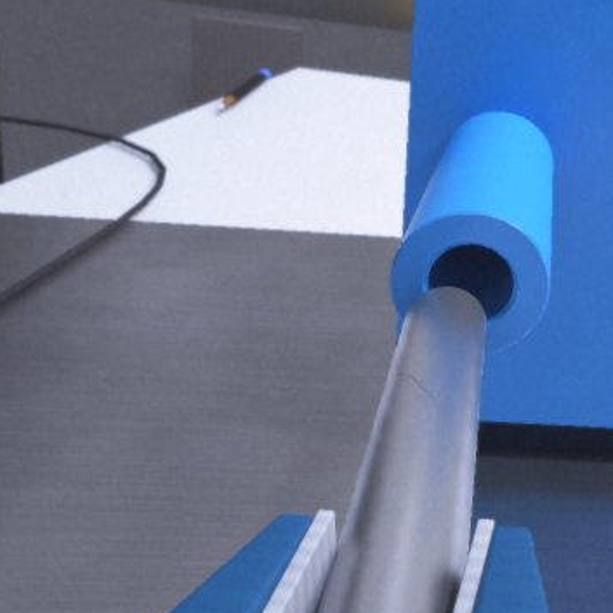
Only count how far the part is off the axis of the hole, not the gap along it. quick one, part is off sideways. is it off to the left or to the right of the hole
to the left
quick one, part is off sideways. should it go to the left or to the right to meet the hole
to the right
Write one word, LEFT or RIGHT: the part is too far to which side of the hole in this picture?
LEFT
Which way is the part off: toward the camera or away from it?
Away from the camera, 6.3 mm.
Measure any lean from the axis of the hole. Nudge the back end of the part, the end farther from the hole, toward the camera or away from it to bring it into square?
Away from it
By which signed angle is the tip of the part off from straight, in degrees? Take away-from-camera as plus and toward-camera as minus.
+3°
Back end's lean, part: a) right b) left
a
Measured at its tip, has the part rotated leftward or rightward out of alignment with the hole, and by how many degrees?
Leftward, 2°
